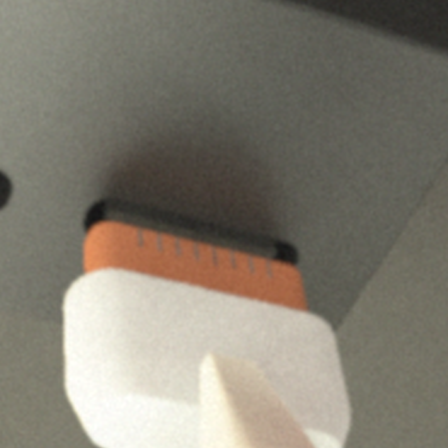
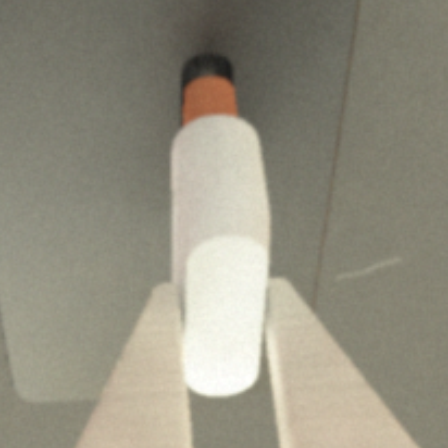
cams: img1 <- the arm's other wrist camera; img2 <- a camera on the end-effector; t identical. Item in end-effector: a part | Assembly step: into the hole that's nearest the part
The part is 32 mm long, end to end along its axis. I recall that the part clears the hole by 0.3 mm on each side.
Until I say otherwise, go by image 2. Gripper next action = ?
It's lined up and straight, so guide it straight in.
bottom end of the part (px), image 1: (194, 262)
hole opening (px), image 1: (193, 241)
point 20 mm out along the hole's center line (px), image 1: (205, 342)
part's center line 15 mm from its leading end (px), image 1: (204, 339)
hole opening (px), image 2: (205, 140)
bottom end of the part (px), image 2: (207, 161)
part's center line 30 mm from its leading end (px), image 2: (222, 308)
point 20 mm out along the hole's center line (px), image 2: (215, 231)
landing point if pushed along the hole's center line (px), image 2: (204, 141)
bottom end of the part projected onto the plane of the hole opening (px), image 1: (191, 240)
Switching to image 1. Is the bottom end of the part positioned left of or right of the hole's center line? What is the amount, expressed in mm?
left, 0.1 mm
